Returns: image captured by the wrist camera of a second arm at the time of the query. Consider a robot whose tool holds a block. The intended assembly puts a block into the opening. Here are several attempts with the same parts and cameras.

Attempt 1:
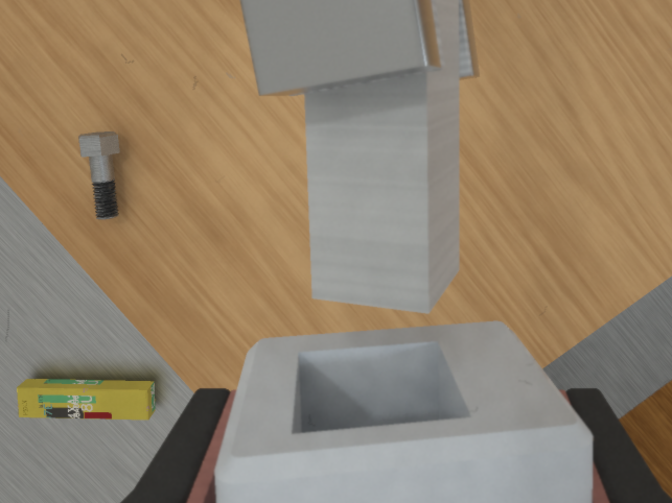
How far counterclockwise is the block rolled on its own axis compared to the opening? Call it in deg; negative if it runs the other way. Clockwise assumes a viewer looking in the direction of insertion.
-27

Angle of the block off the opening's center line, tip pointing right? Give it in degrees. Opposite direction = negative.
0

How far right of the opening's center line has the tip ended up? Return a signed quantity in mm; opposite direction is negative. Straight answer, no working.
2.5

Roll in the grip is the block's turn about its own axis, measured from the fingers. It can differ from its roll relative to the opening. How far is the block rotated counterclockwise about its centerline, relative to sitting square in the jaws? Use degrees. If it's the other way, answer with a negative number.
-3

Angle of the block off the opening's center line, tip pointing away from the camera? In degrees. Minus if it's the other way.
2

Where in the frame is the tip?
(390, 283)

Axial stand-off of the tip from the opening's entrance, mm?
9.5 mm

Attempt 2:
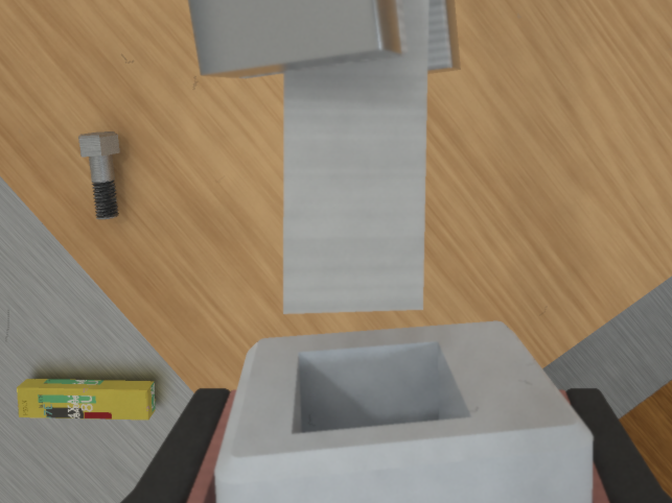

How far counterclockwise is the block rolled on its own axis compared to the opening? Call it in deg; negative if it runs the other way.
0

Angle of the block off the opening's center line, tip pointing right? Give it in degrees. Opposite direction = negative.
-2

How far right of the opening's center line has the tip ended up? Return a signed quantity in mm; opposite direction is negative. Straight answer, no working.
-2.9

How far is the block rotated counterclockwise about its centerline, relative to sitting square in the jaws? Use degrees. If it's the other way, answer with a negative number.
24

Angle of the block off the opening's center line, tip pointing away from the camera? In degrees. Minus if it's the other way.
-2

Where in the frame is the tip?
(350, 289)

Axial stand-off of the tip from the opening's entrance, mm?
11.3 mm

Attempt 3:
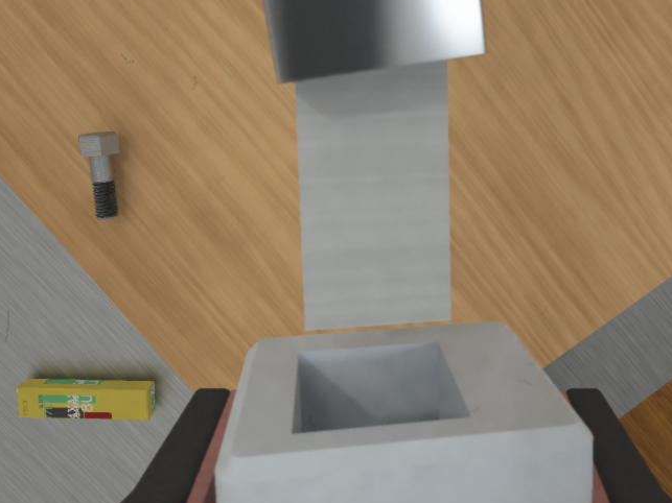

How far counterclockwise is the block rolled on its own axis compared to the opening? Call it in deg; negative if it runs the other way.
0

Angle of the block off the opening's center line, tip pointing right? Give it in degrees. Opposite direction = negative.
0

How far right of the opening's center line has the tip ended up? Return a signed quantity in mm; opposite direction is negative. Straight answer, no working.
0.0

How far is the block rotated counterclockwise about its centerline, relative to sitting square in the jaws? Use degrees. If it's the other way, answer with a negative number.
0

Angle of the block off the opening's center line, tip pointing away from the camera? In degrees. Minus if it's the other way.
0

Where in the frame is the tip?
(372, 299)

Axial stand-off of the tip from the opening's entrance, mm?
11.3 mm

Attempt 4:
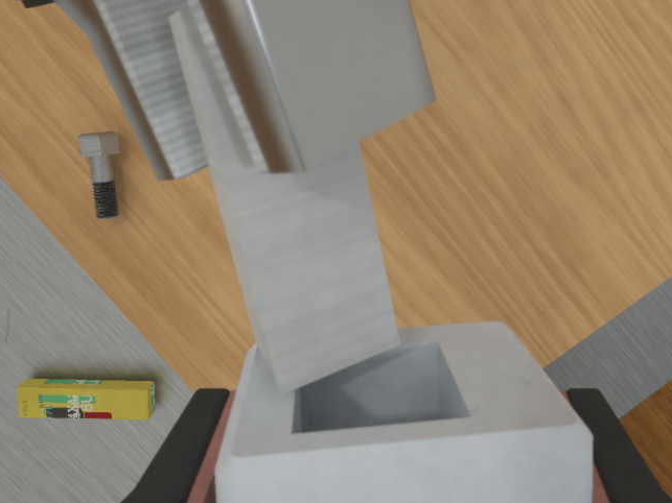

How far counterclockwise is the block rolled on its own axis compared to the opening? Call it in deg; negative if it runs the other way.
17

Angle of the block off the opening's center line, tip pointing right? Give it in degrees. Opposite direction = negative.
10

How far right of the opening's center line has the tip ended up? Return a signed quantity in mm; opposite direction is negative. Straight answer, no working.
-7.0

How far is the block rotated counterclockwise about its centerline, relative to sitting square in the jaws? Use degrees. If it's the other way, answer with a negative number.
-20

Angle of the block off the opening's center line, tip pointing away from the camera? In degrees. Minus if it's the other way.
7

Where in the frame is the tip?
(323, 340)

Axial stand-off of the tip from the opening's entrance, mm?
2.3 mm

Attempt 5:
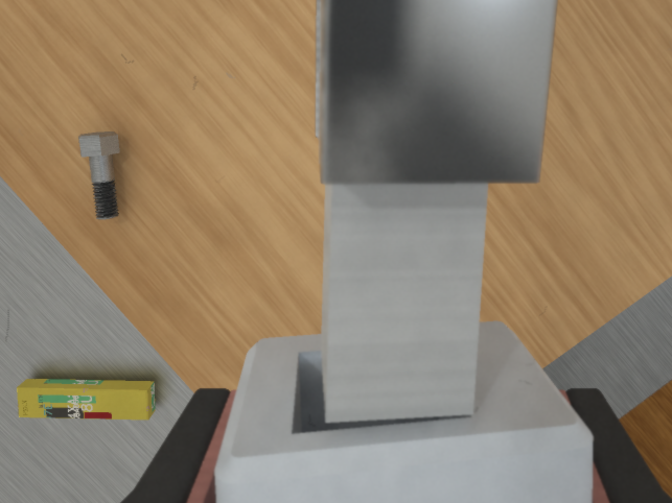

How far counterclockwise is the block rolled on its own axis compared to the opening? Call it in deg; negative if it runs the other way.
2

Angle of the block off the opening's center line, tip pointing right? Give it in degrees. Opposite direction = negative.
-4

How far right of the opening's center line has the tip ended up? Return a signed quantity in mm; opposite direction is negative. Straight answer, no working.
2.0

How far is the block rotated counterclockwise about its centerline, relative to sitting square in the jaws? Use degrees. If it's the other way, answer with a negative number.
0

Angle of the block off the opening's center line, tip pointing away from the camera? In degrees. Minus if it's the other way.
3

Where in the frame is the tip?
(390, 378)

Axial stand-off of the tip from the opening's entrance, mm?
1.6 mm

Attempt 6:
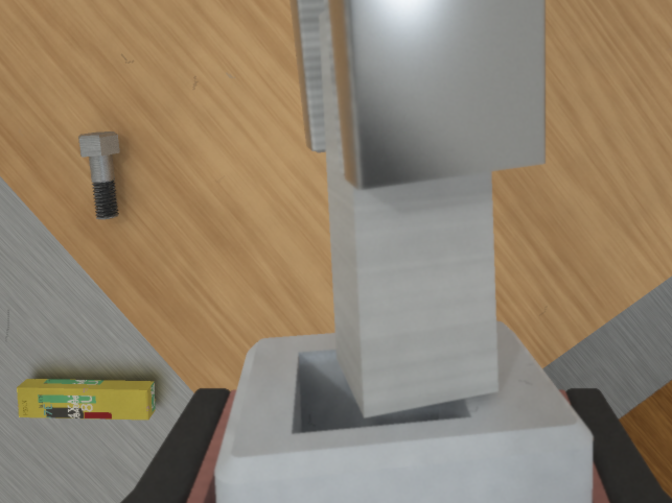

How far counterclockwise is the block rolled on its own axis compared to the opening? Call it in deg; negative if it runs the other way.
9

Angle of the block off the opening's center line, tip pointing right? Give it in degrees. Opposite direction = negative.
1

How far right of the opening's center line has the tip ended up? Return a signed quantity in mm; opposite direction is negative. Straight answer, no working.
4.9

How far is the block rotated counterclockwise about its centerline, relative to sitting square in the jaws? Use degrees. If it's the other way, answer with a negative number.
0

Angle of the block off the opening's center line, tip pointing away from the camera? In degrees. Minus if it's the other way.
-2

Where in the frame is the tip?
(411, 373)

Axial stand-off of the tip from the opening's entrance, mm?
0.5 mm
